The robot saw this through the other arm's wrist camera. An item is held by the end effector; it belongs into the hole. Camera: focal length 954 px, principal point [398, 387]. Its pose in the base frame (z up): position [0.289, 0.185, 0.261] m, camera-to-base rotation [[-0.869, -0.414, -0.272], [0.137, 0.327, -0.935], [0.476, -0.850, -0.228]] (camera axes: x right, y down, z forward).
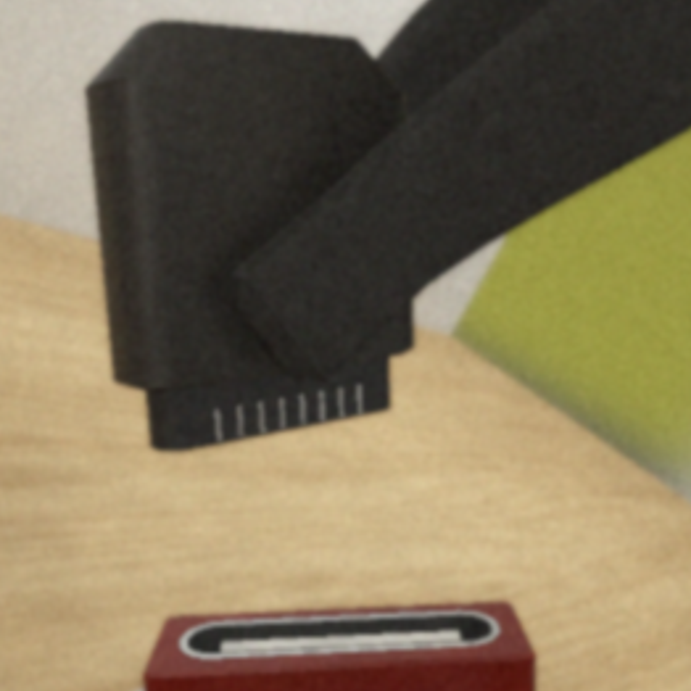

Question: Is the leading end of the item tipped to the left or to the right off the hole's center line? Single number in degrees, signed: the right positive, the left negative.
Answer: 1
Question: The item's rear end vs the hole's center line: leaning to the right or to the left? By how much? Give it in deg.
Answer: 1° left
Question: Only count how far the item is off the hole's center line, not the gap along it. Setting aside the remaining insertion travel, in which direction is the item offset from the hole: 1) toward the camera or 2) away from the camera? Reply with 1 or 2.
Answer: 2
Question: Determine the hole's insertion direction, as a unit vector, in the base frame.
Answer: [-0.47, 0.15, -0.87]
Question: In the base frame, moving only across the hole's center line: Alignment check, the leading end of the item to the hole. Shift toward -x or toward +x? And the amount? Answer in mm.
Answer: 4 mm -x
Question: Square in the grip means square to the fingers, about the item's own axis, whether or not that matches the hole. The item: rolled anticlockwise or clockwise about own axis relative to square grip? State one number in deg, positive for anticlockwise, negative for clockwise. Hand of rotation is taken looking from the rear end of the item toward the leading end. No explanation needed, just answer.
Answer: 10
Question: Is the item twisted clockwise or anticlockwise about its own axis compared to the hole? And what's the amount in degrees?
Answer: 34° anticlockwise
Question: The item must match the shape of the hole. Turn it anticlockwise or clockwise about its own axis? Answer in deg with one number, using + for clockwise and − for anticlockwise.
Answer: 34
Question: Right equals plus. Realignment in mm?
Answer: 6 mm
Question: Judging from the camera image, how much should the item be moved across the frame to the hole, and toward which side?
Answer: 6 mm toward the right
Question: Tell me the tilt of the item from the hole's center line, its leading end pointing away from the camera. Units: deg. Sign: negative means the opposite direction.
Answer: 0
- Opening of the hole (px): [341, 633]
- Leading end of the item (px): [279, 426]
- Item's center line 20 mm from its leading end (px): [267, 253]
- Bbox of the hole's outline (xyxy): [183, 612, 496, 656]
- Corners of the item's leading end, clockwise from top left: [142, 446], [370, 402], [400, 409], [166, 456]
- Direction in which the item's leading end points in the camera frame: [0.04, 0.98, 0.18]
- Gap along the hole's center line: 19 mm
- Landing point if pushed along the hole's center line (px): [285, 581]
